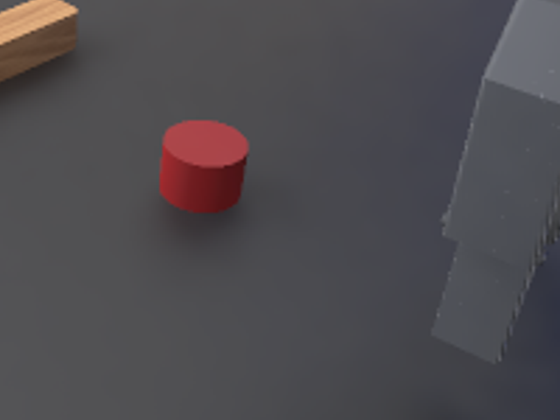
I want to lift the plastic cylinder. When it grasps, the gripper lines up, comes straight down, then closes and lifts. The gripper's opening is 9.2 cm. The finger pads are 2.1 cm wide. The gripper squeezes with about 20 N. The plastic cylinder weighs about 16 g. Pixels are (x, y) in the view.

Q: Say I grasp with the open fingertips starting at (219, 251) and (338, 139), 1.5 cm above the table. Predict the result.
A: The fingers miss it, and close on air.
